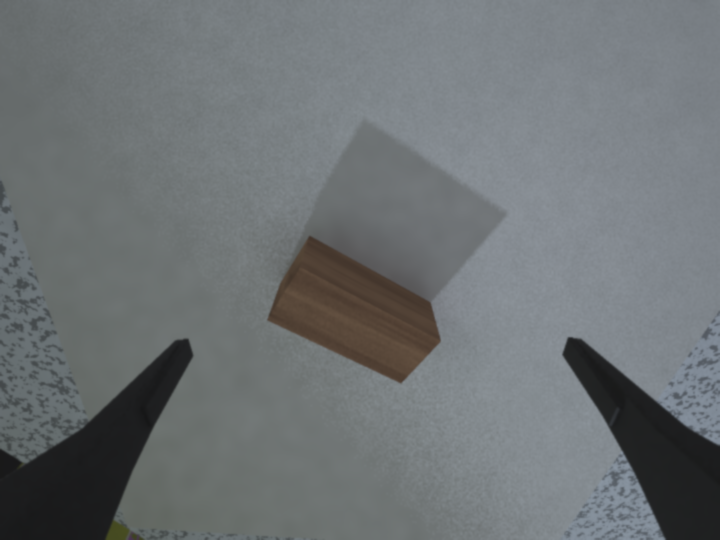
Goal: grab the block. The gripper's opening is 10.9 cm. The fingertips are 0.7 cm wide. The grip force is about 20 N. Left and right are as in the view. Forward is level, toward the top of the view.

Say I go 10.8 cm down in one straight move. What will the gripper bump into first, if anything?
The table
